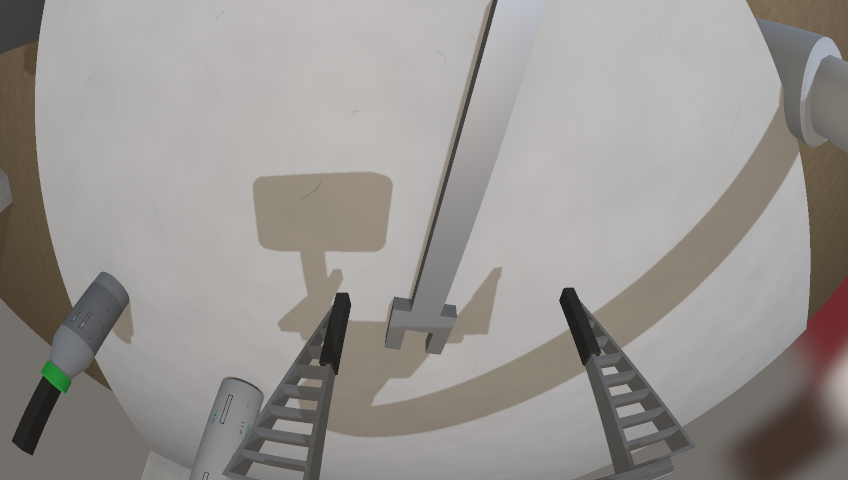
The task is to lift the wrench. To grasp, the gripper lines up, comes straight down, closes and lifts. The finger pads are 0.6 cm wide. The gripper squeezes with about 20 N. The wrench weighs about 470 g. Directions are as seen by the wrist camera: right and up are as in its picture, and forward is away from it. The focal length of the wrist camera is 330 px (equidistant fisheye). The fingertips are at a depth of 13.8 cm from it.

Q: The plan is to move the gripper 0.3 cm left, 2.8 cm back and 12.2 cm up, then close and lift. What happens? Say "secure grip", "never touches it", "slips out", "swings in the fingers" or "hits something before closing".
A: swings in the fingers

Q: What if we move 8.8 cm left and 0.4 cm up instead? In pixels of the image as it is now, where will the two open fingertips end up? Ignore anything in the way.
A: [189, 280] and [361, 286]

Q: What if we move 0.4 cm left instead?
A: [341, 298] and [553, 294]

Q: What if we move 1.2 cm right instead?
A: [378, 299] and [584, 292]
